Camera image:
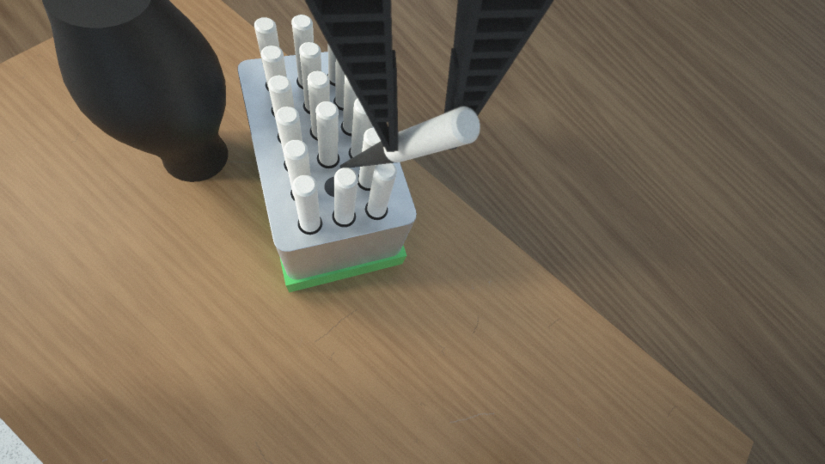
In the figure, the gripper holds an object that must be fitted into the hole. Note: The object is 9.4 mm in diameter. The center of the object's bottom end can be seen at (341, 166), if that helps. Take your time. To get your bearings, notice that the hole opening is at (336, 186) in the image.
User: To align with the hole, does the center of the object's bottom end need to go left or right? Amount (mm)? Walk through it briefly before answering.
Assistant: Lower end at (341, 166), hole at (336, 186)
Gap along the axis ≈ 22.9 mm
Pushed straight in, it lands at (340, 189)
Its miss has a component of 4.9 px right
Scale that way ≈ 2.02 px/mm
Offset = 4.9 / 2.02 = 2.4 mm
Answer: 2.4 mm left

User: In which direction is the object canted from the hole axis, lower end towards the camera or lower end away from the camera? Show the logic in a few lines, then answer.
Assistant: Lower end at (341, 166)
50 mm back along its center line: (392, 149)
If it were straight, that would be at (344, 92)
The difference has a component of 42.7 px towards the camera
At about 2.45 px/mm, that's 42.7 / 2.45 = 17.4 mm
Its back end leans asin(17.4 / 50) = 20° that way, so its lower end points away from the camera
Answer: away
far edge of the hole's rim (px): (336, 176)
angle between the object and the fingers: 42°
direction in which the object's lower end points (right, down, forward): [-0.50, -0.02, 0.86]
